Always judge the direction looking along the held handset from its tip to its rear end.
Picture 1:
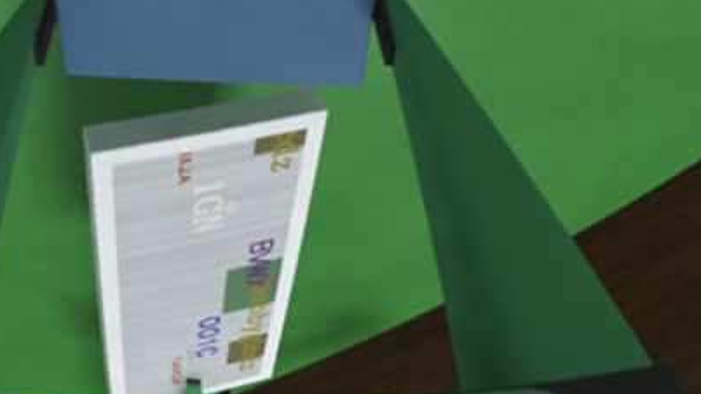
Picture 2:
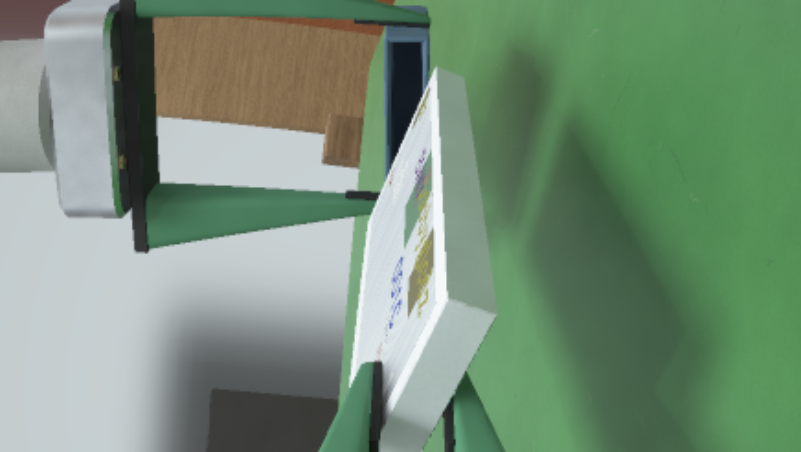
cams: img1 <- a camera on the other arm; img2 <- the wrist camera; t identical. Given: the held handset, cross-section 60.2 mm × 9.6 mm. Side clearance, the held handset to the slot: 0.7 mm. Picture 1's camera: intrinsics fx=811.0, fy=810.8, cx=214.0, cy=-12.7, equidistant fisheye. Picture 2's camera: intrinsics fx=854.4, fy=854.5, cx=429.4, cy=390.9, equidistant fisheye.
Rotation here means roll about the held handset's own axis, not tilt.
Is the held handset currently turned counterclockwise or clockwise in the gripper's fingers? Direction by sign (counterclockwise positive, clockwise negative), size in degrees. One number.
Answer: +21.8
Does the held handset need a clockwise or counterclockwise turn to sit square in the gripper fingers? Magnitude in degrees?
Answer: Clockwise, 21.8°
